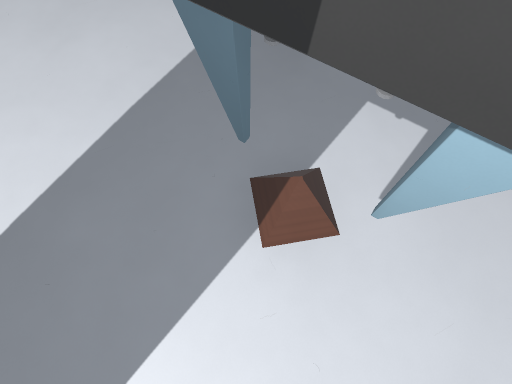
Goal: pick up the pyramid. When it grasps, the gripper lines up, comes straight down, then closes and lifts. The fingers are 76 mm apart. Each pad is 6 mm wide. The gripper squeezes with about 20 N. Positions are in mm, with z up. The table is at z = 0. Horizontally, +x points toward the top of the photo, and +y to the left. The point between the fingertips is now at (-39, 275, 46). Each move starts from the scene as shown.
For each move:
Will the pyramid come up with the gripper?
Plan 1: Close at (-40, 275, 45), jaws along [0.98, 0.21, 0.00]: No
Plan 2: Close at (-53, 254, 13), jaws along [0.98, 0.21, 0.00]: No
